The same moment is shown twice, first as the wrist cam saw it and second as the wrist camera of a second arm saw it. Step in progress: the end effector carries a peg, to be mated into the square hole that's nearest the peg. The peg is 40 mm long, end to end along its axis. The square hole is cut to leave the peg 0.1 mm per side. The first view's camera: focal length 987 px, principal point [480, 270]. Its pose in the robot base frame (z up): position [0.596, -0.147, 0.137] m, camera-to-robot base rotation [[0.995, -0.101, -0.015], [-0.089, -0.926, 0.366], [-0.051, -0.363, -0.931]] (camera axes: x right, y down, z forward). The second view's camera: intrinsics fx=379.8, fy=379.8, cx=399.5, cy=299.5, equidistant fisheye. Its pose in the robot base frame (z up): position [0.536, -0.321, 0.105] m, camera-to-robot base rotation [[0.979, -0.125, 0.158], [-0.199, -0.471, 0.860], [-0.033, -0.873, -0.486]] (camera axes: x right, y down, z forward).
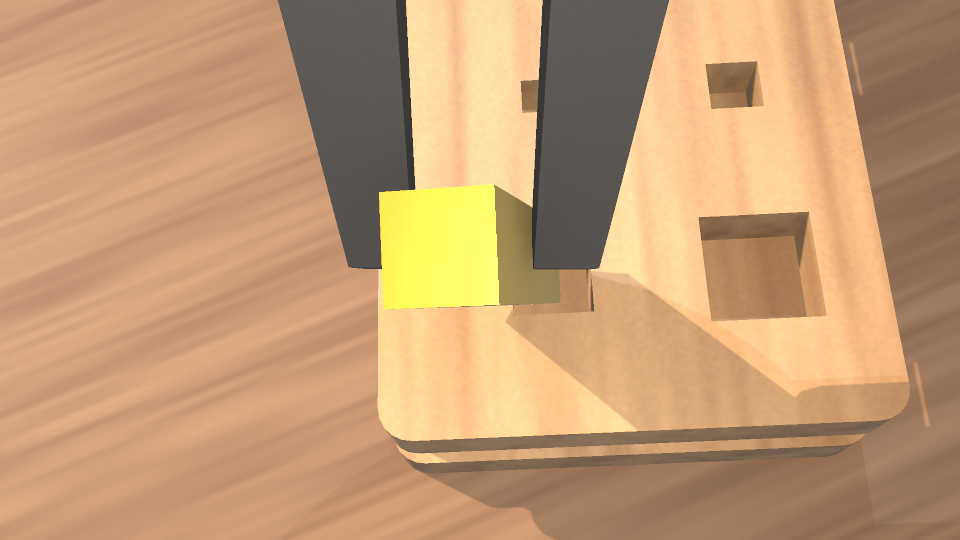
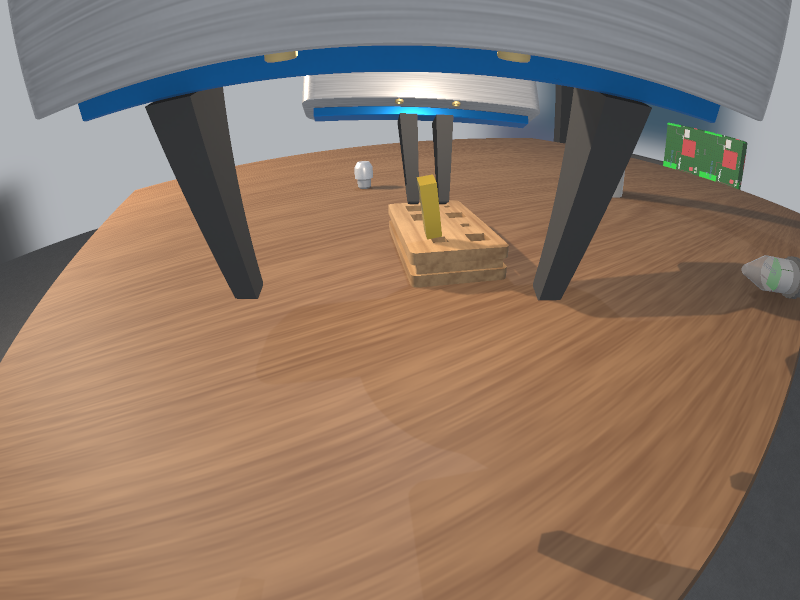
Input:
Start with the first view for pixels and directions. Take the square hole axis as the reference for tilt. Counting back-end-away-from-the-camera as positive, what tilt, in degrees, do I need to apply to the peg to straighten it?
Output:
20 degrees

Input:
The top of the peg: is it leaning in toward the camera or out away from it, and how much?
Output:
In toward the camera, 20 degrees

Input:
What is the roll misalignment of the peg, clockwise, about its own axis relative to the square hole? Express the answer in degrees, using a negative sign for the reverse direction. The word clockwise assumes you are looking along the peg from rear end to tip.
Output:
2

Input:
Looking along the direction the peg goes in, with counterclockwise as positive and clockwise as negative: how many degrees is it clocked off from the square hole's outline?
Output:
-2°

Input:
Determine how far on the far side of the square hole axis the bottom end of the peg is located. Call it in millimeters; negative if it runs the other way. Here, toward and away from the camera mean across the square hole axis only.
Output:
-0.3

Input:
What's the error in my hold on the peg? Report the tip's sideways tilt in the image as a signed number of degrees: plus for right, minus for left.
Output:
9°

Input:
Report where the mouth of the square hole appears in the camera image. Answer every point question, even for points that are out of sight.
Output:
[551, 275]

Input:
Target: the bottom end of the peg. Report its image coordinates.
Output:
[519, 264]

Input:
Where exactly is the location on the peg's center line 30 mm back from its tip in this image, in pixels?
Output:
[464, 253]

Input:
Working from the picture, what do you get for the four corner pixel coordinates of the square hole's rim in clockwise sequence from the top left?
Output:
[509, 241], [588, 237], [594, 311], [513, 315]

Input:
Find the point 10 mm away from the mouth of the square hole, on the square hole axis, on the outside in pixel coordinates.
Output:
[552, 244]

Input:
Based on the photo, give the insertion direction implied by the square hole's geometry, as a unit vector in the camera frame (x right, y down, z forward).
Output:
[0.05, 0.36, 0.93]

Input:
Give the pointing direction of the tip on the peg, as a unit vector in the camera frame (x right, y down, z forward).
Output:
[0.20, 0.03, 0.98]

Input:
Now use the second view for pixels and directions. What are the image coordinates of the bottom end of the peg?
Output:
[433, 233]

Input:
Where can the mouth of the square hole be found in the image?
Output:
[439, 239]

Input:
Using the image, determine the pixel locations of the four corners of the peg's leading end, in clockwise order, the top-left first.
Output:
[424, 230], [438, 227], [442, 236], [427, 239]

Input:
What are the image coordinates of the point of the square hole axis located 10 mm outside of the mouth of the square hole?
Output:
[439, 224]

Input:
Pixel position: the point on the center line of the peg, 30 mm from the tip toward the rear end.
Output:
[428, 193]

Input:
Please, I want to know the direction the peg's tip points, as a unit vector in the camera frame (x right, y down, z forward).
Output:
[0.15, 0.64, 0.75]

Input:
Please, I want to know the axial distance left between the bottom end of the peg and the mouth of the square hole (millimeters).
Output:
4.6 mm

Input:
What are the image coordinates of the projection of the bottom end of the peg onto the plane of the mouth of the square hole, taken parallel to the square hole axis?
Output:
[433, 240]

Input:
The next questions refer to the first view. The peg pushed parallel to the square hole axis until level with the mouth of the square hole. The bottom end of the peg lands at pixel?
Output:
[519, 278]

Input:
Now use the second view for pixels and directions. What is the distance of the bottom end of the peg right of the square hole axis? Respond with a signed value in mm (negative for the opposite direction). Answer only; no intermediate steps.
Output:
-3.9
